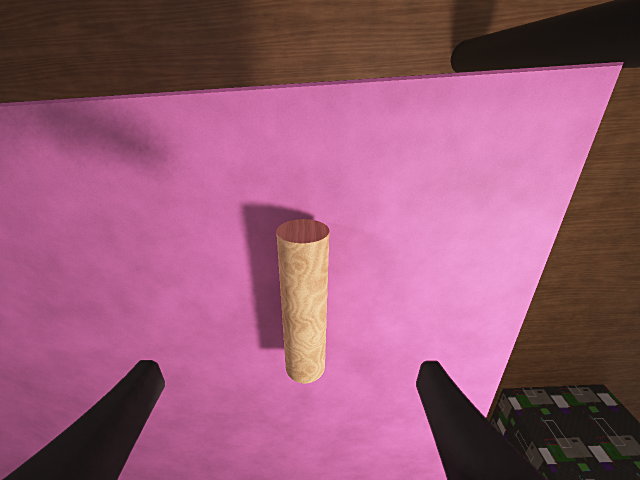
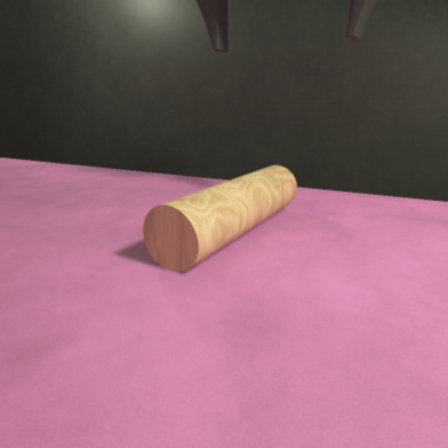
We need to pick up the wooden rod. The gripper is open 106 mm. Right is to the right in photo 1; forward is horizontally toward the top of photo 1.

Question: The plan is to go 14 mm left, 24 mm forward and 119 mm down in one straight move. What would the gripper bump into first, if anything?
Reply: Nothing
